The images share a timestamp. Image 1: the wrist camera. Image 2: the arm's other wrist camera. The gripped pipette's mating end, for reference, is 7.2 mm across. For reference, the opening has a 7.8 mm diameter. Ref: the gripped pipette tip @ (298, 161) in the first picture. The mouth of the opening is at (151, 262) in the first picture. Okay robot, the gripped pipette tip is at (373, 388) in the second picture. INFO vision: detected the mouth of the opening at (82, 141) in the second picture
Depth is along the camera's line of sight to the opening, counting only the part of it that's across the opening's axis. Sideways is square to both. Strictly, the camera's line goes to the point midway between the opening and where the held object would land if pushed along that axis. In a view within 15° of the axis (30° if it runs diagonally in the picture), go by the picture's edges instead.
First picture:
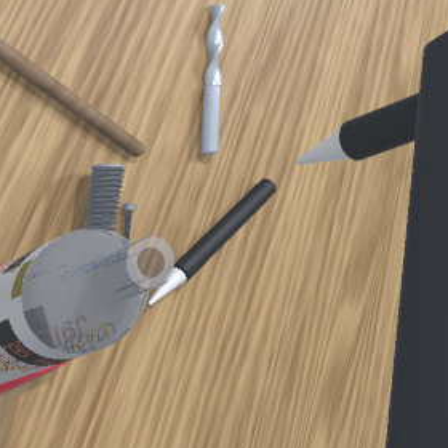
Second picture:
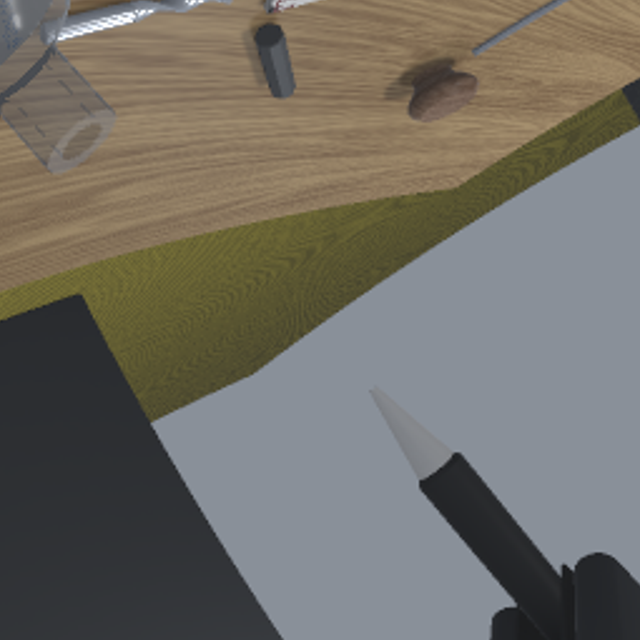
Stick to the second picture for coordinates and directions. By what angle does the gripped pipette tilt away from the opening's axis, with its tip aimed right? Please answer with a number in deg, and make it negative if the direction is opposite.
3
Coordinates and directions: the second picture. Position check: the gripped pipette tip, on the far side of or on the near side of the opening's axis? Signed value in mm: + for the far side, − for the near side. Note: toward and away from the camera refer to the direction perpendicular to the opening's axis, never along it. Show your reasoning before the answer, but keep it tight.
The second picture: tip at (373, 388), opening at (82, 141)
The first picture: tip at (298, 161), opening at (151, 262)
Let g be the gap along the axis, d the offset away from the second picture's camera, and s the offset to the right in the second picture
s ≈ 7.4 mm
In the second picture it looks 58.5 mm out along the axis: 0.91 g + 0.41 d - 0.01 s = 58.5
In the first picture it looks 34.4 mm out along the axis: 0.54 g + 0.82 d - 0.21 s = 34.4
Solving: g = 63.4 mm, d = 2.1 mm
=> 2.1
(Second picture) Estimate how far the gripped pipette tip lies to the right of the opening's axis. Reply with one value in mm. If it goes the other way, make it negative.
7.4
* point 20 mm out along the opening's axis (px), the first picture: (195, 243)
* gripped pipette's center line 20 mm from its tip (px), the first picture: (363, 136)
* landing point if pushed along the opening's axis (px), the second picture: (120, 113)
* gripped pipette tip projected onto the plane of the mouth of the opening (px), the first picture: (142, 234)
